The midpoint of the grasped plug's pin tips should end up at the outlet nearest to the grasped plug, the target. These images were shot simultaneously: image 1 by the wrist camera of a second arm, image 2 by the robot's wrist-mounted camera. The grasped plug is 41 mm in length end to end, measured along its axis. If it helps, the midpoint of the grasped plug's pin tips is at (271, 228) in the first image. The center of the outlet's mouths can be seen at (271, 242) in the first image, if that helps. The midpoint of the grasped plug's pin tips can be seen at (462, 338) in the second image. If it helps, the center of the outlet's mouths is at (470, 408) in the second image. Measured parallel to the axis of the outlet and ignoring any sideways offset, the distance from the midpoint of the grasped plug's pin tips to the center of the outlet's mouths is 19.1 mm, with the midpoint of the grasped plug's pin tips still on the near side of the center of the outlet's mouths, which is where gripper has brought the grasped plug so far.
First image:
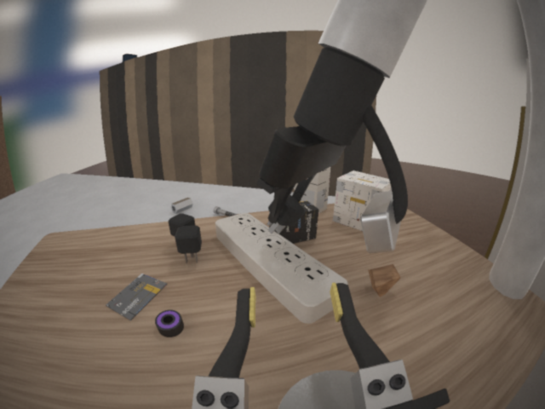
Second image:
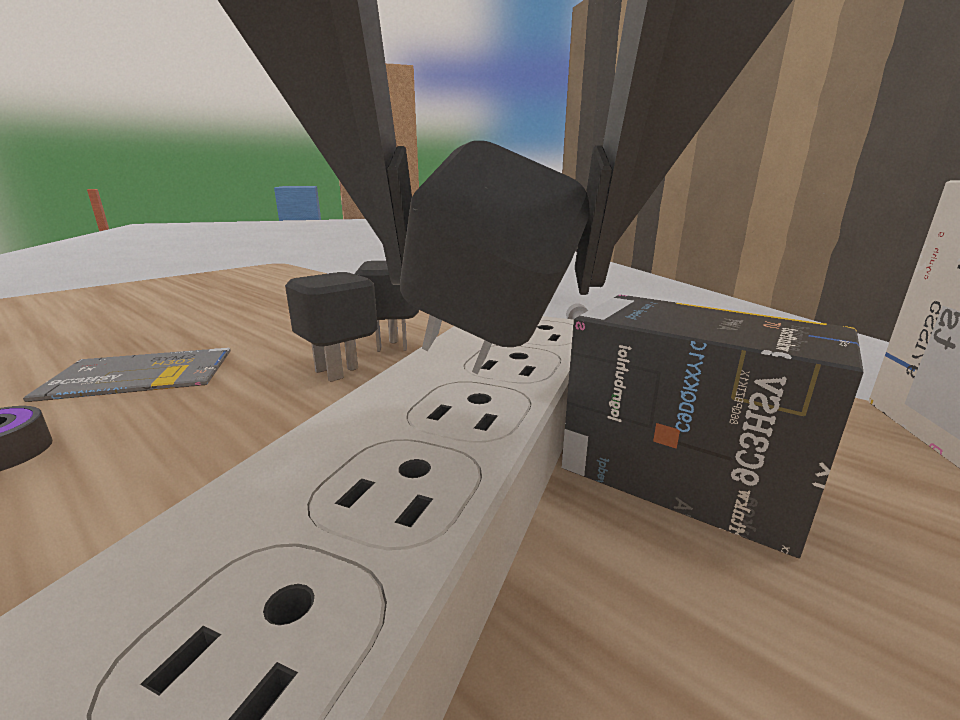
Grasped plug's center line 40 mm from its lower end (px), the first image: (292, 202)
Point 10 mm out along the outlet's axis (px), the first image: (271, 234)
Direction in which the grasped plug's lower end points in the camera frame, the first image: [-0.56, 0.73, 0.39]
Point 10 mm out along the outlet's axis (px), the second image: (470, 372)
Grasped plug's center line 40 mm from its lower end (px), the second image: (510, 196)
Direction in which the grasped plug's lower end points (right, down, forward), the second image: [-0.24, 0.58, 0.78]
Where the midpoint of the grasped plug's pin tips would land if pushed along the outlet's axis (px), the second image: (463, 408)
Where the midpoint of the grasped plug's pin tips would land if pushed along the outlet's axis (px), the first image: (271, 243)
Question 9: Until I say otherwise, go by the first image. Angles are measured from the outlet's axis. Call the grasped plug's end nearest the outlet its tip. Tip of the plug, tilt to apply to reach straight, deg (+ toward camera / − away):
5°
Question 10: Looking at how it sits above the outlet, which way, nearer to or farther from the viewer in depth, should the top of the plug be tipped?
Away from the viewer
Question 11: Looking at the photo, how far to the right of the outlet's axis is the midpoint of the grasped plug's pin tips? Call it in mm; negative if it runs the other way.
-0.6
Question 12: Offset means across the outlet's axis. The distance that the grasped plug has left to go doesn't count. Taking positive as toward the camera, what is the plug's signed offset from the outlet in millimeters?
+1.7 mm
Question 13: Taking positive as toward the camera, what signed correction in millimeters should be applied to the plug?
-1.7 mm
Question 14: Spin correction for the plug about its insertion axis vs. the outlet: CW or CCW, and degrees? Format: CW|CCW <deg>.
CW 5
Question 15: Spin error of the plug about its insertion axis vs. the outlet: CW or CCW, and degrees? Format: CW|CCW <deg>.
CCW 5
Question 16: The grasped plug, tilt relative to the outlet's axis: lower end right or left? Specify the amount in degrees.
Left, 34°
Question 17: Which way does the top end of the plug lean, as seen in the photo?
Right
